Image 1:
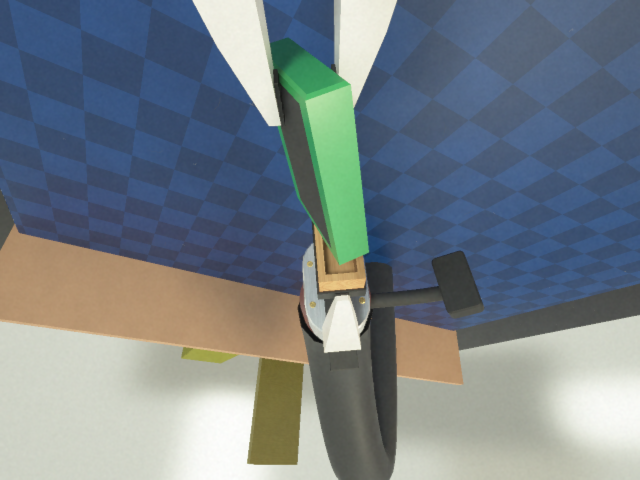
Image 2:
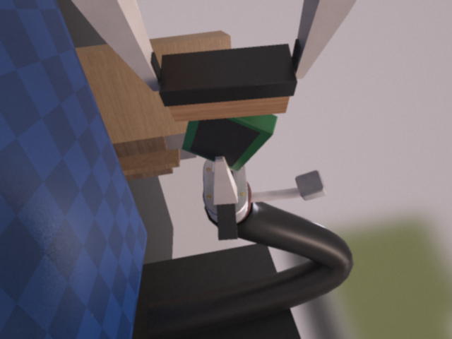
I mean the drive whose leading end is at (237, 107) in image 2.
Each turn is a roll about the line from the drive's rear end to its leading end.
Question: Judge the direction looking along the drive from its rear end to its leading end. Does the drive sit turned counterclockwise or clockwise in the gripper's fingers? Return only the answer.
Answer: Counterclockwise

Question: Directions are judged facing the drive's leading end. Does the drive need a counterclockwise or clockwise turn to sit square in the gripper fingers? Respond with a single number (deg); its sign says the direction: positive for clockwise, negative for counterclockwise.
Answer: -19

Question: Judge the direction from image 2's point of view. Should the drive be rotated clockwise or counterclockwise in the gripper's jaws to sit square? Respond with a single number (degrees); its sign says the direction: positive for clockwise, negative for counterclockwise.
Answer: -19

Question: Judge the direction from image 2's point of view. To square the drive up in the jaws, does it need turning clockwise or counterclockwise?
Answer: Counterclockwise

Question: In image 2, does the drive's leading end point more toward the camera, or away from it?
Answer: Toward
